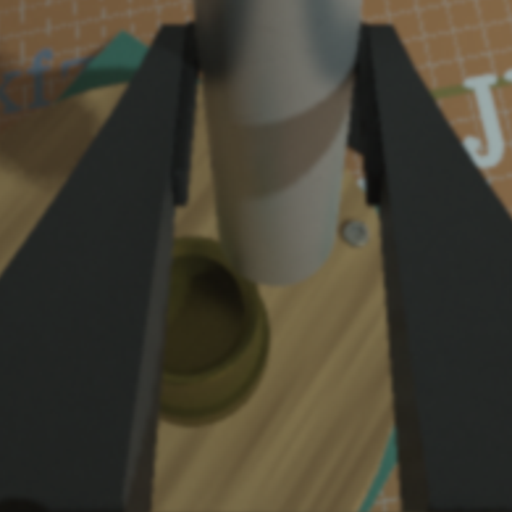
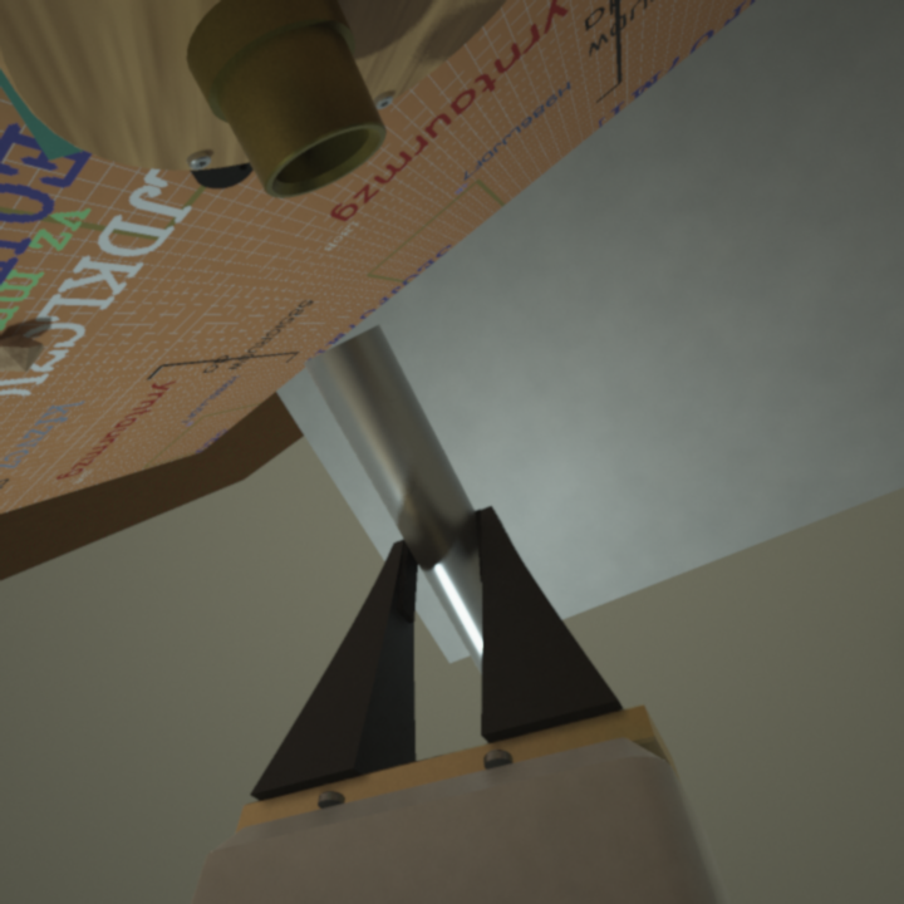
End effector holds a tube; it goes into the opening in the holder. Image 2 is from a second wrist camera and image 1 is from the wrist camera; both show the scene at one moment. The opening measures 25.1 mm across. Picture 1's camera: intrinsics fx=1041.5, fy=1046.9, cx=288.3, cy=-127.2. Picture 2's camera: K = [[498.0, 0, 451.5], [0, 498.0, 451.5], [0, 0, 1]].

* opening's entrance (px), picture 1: [188, 306]
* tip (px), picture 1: [276, 225]
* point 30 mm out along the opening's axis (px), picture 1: [179, 257]
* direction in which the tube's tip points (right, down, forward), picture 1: [-0.01, 0.65, 0.76]
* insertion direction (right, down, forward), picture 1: [-0.01, 0.65, 0.76]
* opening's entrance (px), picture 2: [327, 164]
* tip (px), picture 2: [341, 343]
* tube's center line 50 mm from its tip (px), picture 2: [422, 493]
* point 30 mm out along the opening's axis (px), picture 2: [385, 282]
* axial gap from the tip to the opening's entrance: 39 mm
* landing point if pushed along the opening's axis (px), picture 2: [267, 206]
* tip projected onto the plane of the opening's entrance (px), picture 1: [276, 292]

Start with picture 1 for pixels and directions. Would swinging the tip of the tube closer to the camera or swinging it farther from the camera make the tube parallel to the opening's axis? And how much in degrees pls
0°

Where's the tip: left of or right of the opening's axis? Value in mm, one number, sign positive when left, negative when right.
-20

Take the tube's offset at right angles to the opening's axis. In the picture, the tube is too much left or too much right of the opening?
Too much right

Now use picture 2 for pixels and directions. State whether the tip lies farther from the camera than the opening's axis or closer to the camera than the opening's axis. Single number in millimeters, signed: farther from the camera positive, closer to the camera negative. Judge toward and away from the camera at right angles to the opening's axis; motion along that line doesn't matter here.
9

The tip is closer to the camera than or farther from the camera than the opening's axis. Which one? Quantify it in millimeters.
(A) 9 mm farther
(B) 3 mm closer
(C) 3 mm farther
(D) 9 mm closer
A
